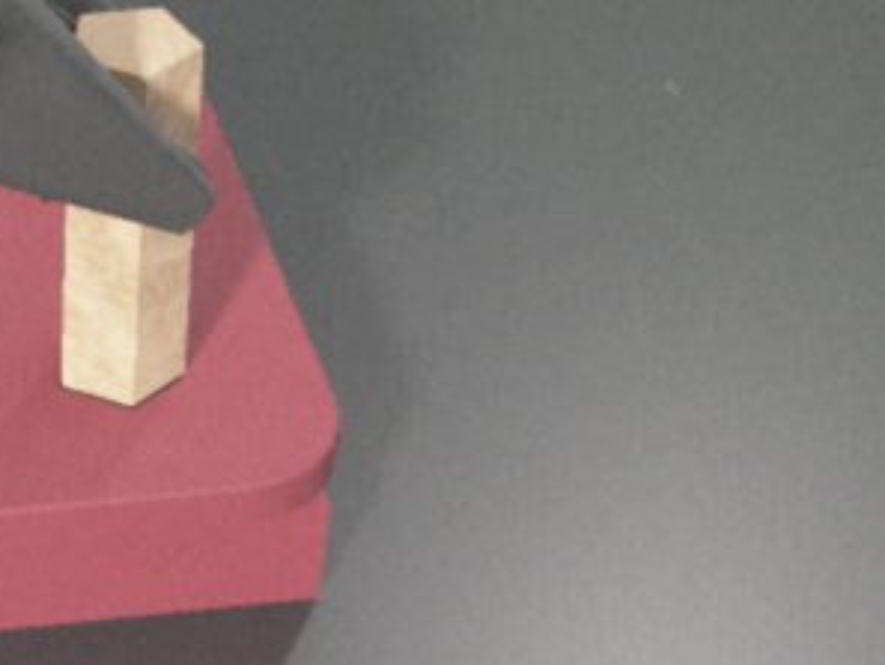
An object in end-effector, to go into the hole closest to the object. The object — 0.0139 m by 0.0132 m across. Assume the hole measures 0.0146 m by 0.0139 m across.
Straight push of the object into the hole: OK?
Yes. It's lined up and straight, so guide it straight in.

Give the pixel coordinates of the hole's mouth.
(118, 368)

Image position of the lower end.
(119, 366)

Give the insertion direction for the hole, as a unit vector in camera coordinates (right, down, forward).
[-0.01, 0.76, 0.66]

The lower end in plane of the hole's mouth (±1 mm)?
Yes

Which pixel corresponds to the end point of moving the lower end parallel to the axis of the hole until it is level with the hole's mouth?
(118, 368)

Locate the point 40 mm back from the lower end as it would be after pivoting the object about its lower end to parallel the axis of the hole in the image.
(136, 55)
